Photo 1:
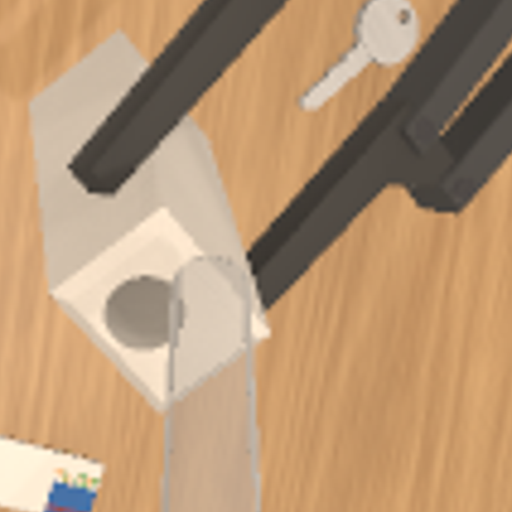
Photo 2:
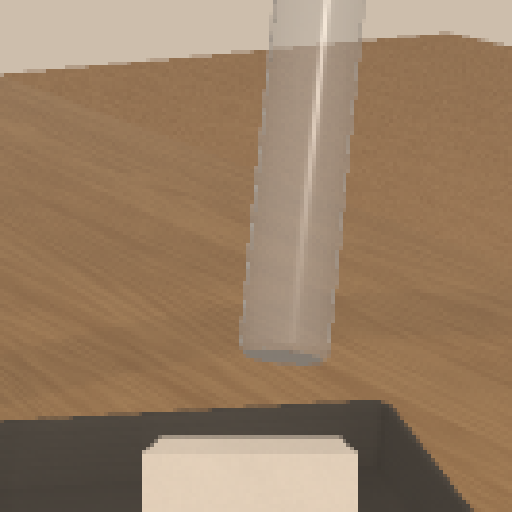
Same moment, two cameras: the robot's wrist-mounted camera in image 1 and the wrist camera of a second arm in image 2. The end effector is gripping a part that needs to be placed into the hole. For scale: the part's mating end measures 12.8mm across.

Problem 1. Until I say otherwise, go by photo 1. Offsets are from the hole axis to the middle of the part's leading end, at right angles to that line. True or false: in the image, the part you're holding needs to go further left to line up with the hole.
True

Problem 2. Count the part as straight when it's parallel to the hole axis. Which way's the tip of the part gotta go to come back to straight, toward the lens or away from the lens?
Toward

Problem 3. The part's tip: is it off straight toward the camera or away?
Away, by 3°.

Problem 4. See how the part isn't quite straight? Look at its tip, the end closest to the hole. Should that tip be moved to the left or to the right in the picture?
Left

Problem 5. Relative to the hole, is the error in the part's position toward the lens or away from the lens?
Toward the lens

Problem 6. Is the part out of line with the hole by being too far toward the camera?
Yes

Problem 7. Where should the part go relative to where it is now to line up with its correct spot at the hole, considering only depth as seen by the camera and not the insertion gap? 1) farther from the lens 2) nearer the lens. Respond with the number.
1
